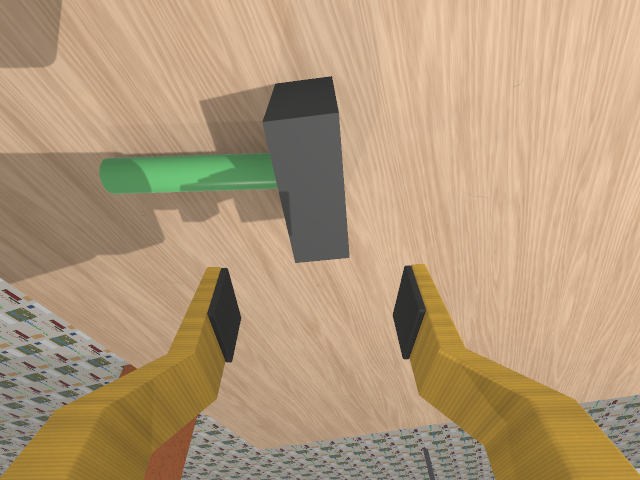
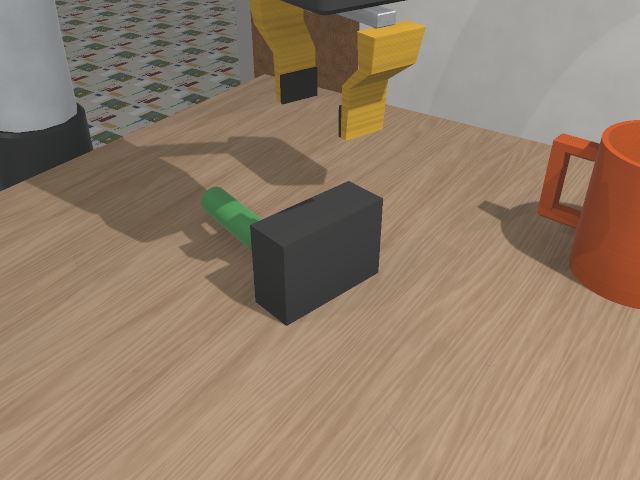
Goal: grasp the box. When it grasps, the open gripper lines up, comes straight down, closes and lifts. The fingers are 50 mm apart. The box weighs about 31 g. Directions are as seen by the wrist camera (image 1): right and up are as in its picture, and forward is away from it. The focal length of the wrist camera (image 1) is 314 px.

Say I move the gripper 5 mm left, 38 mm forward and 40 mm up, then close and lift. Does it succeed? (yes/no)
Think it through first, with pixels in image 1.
Open fingertips: (248, 185) and (364, 184)
Their height above the table: 59 mm
Way in: clear.
Between the pads: nothing. They close 4 mm short of it.
Answer: no

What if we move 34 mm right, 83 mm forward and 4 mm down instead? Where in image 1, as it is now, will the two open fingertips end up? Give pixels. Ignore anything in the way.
(334, 275) and (421, 274)

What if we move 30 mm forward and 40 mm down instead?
(255, 380) and (379, 378)

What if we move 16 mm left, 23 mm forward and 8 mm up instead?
(210, 262) and (340, 261)
